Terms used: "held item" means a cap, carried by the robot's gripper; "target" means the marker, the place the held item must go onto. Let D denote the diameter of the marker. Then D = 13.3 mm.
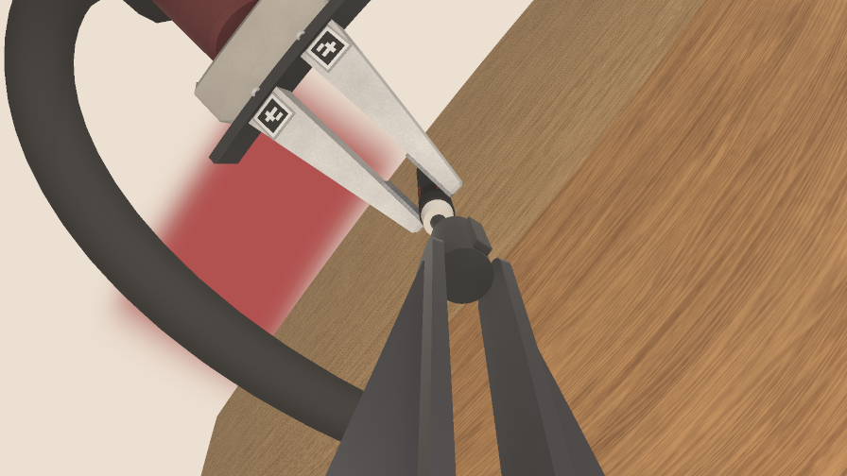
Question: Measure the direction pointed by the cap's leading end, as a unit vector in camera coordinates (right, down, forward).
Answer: [-0.01, -0.32, 0.95]
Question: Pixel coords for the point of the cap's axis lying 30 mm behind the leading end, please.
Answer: [462, 273]
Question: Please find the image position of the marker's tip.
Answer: [439, 228]
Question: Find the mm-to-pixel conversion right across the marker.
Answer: 2.7
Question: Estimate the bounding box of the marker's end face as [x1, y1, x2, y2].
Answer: [434, 222, 445, 233]
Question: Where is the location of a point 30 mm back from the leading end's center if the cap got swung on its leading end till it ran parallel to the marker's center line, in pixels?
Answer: [464, 273]
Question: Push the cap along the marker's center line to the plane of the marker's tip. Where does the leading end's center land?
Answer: [452, 228]
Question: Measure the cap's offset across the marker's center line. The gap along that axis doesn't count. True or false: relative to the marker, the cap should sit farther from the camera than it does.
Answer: False
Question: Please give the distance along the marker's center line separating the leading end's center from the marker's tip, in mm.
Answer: 12.5 mm
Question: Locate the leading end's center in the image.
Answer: [455, 239]
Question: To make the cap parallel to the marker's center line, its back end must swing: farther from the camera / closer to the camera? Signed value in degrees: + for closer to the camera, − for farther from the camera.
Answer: 0
